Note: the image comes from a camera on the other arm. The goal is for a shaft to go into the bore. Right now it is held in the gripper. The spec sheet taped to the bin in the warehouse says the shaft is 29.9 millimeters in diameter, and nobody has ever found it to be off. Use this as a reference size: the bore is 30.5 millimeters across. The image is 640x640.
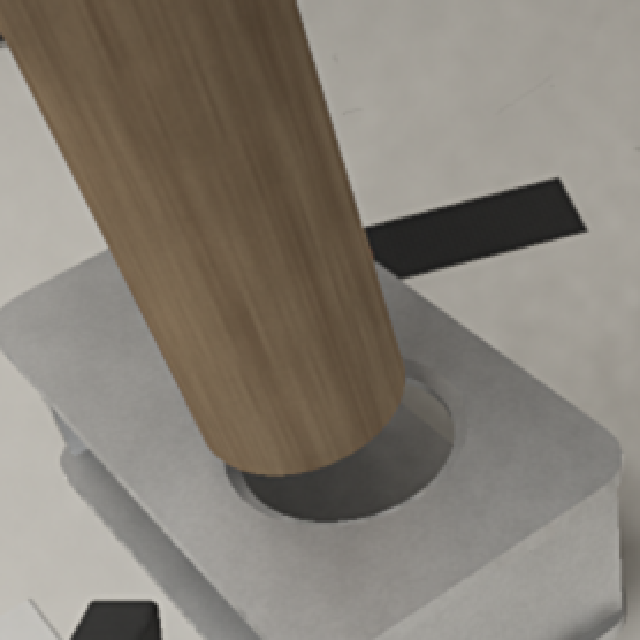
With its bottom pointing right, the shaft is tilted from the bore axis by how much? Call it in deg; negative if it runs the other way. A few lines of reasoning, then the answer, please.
Bottom at (301, 394)
50 mm back along its center line: (167, 54)
If it were straight, that would be at (197, 36)
The difference has a component of 33.7 px left
At about 9.3 px/mm, that's 33.7 / 9.3 = 3.6 mm
Its back end leans asin(3.6 / 50) = 4° that way, so its bottom points right
Answer: 4
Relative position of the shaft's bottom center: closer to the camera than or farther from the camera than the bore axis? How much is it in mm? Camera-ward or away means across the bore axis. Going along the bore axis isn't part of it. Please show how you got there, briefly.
Bottom at (301, 394), bore at (344, 435)
Gap along the axis ≈ 3.7 mm
Pushed straight in, it lands at (307, 415)
Its miss has a component of 29.4 px farther from the camera
Scale that way ≈ 4.69 px/mm
Offset = 29.4 / 4.69 = 6.3 mm
Answer: farther, 6.3 mm
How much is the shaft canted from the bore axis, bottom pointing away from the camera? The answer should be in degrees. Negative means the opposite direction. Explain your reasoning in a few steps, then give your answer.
If it were straight, the shaft would be seen about 52° from end-on
It's seen about 50° from end-on
Its back end leans 52 - 50 = 2° closer to the camera, so its bottom points farther from the camera
Answer: 2
